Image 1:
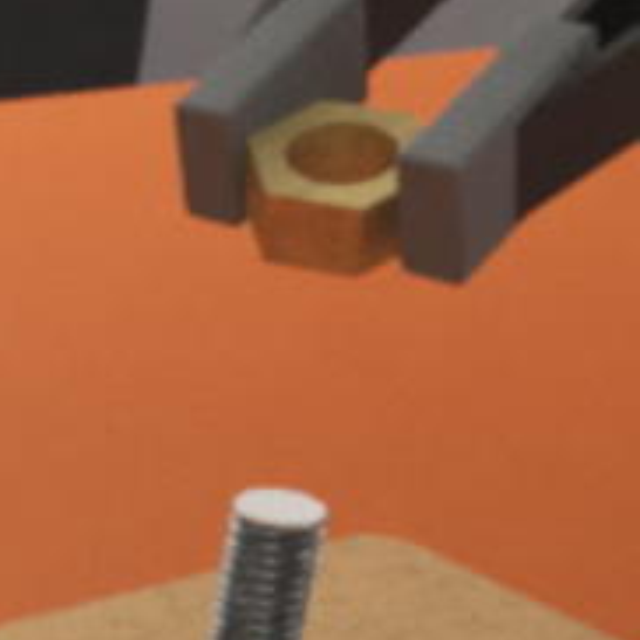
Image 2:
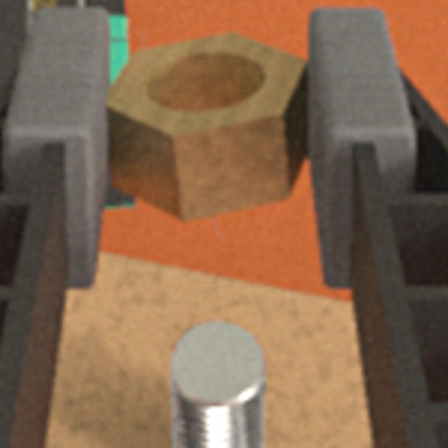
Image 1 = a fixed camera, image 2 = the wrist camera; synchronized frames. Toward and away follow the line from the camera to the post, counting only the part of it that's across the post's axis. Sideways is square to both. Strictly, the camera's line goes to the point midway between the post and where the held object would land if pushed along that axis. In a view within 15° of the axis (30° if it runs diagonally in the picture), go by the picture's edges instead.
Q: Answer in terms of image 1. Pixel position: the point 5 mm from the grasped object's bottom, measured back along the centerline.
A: (339, 183)
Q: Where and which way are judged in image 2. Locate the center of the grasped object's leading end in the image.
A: (213, 166)
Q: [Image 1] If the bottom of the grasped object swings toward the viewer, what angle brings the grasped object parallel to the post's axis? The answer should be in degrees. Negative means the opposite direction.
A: 21
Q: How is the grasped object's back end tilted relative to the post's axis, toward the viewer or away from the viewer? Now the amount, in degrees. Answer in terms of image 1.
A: 21° toward
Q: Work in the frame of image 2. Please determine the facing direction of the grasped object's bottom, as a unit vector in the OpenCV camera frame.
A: [0.09, 0.92, 0.37]
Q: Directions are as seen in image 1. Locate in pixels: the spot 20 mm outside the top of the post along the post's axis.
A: (315, 326)
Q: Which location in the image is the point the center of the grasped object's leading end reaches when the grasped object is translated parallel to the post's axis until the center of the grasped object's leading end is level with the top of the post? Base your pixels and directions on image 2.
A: (213, 355)
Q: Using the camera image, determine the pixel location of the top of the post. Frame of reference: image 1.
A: (280, 506)
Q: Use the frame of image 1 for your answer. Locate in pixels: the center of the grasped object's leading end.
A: (336, 224)
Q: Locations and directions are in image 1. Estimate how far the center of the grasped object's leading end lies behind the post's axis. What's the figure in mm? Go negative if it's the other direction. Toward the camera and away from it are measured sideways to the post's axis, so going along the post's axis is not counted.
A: -1
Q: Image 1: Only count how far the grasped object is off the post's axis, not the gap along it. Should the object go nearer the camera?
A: No
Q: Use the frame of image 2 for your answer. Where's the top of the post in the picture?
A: (218, 360)
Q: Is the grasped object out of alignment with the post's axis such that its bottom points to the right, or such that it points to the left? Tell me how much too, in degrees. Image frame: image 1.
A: 5° right
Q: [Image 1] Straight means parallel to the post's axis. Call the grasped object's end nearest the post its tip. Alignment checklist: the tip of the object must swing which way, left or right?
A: left
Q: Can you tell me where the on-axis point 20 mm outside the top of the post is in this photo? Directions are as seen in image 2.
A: (218, 244)
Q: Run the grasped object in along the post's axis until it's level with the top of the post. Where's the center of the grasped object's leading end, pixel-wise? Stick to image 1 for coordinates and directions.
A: (281, 508)
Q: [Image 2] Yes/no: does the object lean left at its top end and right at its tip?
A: yes
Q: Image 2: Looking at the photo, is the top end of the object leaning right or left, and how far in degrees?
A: Left, 5°
